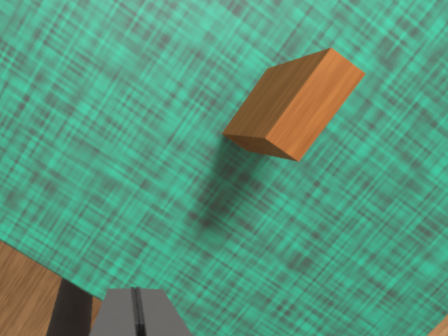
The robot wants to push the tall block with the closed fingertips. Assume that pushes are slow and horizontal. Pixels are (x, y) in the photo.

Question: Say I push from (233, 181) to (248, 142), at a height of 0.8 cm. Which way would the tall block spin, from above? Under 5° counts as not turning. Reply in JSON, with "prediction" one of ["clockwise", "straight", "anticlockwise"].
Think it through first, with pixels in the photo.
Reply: In the photo, it goes mostly up.
The center of mass is at (280, 108). Projected to the push's height, it's at (261, 110).
The push's line passes through the center of mass.
Pushing up, through the center of mass, slides it with almost no turn.
Answer: {"prediction": "straight"}
